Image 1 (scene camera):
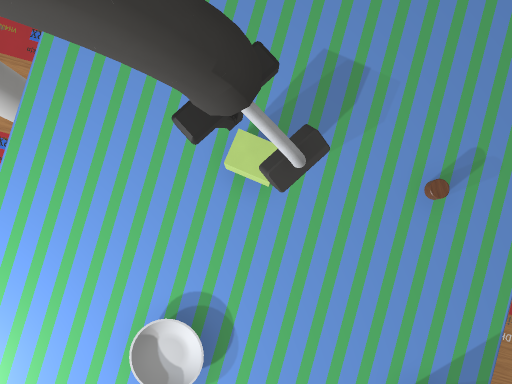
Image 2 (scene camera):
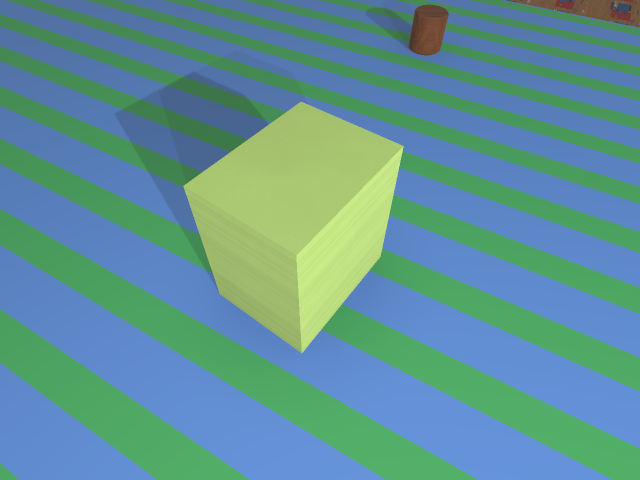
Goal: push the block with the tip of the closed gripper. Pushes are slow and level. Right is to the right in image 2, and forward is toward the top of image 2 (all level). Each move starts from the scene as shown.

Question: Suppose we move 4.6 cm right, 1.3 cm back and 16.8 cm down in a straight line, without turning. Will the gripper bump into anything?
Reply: Yes

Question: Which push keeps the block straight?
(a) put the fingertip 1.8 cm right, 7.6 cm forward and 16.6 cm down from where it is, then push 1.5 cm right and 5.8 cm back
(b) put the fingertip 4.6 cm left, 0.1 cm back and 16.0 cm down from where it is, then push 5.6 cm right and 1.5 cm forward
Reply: (b)

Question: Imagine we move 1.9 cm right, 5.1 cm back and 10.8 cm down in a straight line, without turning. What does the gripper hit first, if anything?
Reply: Nothing

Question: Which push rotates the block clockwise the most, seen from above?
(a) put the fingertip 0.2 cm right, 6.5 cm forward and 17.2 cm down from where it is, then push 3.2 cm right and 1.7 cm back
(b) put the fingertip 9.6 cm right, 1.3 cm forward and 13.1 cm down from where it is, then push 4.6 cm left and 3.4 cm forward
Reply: (a)

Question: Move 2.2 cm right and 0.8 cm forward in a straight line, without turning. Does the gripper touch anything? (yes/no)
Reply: no
